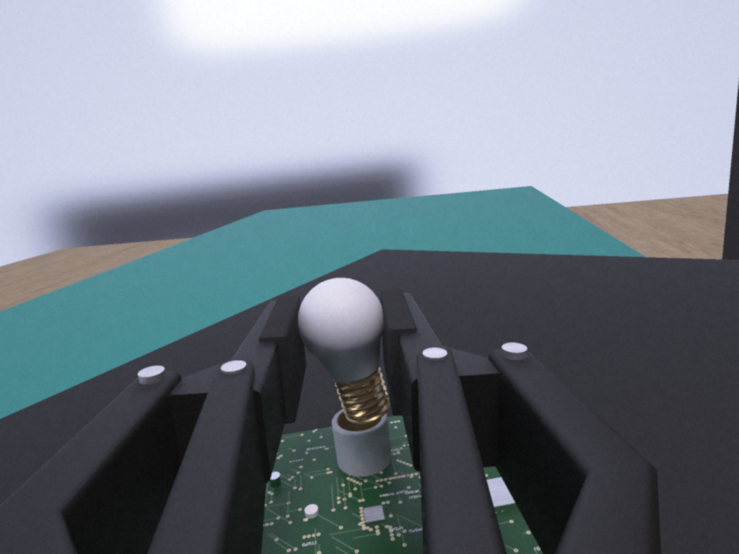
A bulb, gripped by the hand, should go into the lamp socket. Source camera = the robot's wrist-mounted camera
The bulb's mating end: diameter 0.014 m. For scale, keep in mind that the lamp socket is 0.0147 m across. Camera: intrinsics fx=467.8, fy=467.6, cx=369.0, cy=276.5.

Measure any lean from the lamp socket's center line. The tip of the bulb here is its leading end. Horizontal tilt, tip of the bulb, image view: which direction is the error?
Right

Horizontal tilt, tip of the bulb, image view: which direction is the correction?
Left

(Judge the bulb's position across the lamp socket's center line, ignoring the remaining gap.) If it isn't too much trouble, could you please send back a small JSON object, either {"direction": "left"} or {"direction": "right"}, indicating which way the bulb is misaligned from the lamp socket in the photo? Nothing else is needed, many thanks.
{"direction": "right"}

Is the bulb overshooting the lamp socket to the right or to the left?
right

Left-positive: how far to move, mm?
3 mm

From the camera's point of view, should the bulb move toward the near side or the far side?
Toward the far side.
